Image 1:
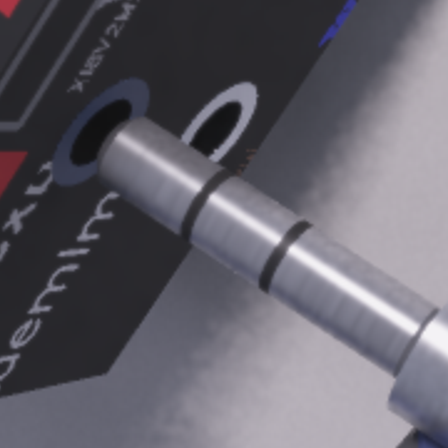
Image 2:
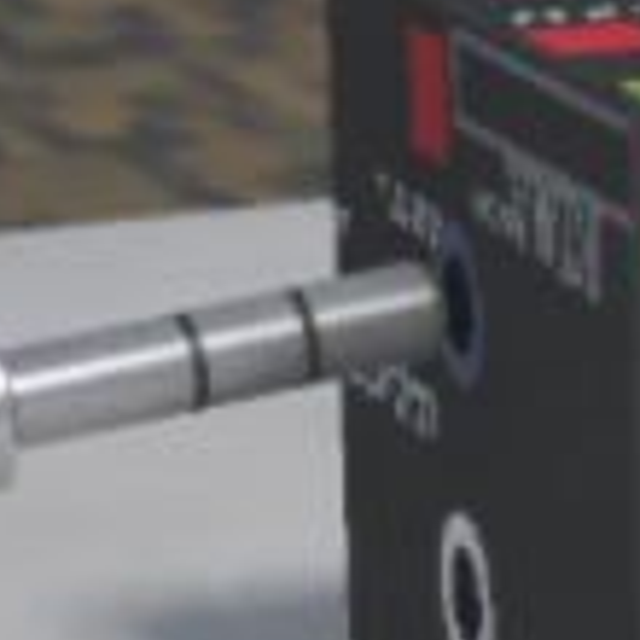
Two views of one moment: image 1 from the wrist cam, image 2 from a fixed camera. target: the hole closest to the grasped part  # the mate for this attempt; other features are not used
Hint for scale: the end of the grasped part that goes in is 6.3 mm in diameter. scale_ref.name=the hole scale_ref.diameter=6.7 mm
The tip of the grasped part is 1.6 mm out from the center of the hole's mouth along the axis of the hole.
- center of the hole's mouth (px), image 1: (100, 132)
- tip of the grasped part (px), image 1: (114, 144)
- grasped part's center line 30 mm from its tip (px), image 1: (427, 349)
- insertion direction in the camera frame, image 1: [-0.74, -0.60, 0.31]
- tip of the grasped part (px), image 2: (434, 307)
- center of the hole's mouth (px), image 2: (458, 305)
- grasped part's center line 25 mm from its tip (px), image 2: (63, 389)
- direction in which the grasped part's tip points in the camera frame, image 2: [0.92, -0.22, 0.31]
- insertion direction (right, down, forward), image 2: [0.96, -0.11, 0.25]
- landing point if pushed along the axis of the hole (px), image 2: (458, 305)
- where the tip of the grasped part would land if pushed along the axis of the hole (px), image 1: (100, 132)
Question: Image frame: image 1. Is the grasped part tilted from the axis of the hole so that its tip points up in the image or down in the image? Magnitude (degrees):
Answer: down, 7.2°
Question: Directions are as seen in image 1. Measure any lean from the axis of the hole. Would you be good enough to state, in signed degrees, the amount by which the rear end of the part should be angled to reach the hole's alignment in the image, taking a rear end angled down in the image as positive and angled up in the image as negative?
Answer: +7.2°
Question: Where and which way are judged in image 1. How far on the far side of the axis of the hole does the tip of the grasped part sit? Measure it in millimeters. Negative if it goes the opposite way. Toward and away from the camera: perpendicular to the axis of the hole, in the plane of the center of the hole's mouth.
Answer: 0.0
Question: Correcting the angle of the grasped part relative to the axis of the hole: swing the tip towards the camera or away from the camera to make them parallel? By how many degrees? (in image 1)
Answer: away, 3.0°
